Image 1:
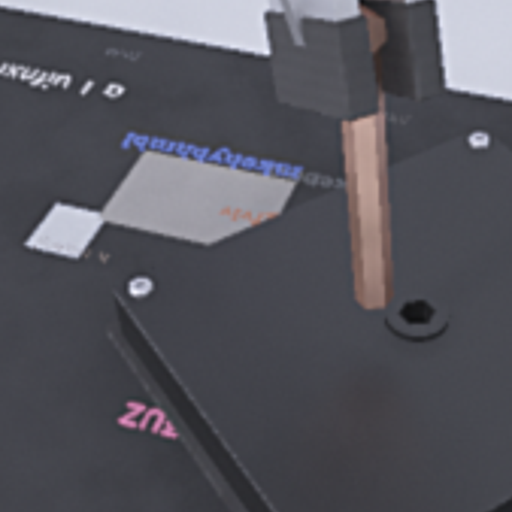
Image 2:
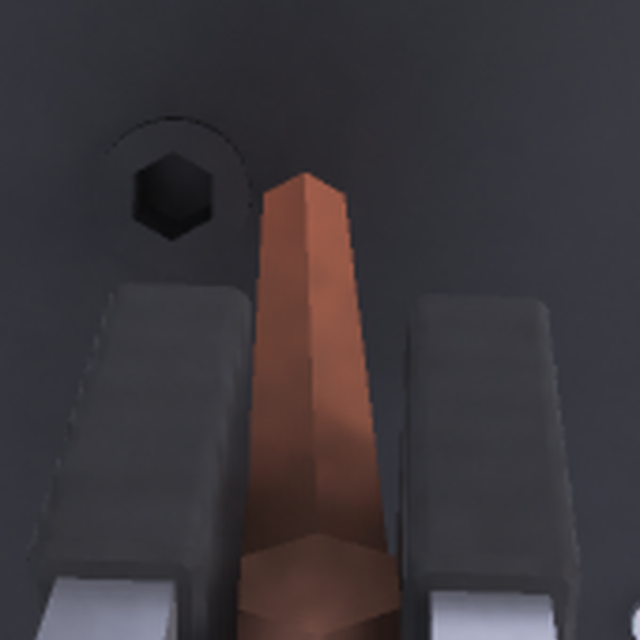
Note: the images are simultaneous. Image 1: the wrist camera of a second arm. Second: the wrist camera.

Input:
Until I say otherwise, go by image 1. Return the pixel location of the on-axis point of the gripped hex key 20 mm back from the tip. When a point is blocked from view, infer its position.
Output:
(369, 223)
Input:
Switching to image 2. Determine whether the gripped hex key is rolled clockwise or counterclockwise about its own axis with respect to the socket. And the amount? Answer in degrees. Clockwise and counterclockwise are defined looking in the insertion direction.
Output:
Clockwise, 0.6 degrees
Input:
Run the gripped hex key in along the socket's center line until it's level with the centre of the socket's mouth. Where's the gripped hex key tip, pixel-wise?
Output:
(301, 193)
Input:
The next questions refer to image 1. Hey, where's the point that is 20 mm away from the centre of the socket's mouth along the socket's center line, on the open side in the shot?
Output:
(421, 247)
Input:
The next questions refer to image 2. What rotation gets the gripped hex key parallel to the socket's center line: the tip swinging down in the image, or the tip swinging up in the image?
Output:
Down
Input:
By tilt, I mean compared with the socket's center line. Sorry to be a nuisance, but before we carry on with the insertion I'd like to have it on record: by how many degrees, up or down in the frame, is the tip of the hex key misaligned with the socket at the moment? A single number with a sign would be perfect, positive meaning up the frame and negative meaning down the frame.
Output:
+7.5°
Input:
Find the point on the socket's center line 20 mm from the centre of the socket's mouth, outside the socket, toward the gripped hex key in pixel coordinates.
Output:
(155, 239)
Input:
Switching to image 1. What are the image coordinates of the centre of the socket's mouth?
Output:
(417, 312)
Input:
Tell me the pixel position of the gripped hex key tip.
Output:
(374, 299)
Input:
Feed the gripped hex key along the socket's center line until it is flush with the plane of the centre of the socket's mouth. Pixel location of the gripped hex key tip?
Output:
(373, 335)
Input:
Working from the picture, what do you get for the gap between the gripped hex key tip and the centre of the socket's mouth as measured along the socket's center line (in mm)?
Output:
11 mm
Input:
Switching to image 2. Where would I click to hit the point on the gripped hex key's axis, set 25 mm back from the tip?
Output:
(306, 327)
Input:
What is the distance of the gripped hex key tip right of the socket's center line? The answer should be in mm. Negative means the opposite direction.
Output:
12
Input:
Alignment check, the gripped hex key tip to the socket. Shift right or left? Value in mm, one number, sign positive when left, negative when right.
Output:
12
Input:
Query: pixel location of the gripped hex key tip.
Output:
(303, 215)
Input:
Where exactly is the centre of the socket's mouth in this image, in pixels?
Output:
(172, 196)
